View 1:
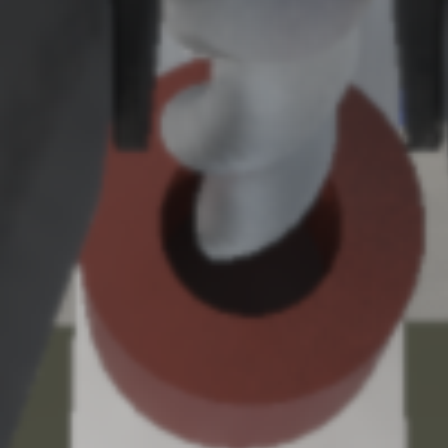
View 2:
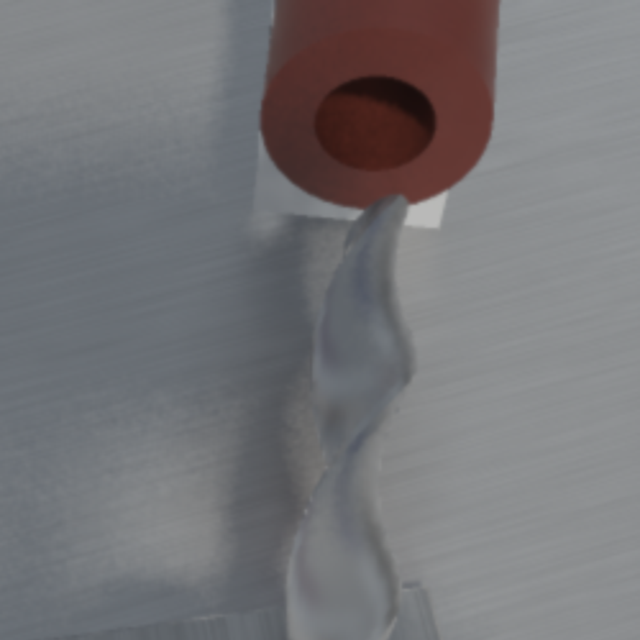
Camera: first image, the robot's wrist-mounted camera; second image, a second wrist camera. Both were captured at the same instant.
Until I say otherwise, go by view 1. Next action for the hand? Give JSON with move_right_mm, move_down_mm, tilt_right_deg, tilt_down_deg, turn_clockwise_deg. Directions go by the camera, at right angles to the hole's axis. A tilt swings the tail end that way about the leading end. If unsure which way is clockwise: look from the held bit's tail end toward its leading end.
{"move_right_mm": 1.1, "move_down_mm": 0.0, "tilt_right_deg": 0, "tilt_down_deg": 0, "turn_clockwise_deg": 0}
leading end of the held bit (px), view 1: [241, 180]
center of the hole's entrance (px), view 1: [251, 222]
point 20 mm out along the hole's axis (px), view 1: [261, 163]
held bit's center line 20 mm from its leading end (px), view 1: [250, 111]
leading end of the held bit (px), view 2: [375, 228]
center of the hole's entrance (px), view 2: [374, 125]
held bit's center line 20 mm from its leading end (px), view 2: [361, 385]
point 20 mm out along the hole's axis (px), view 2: [361, 270]
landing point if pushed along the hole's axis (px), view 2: [384, 126]
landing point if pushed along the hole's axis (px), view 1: [235, 222]
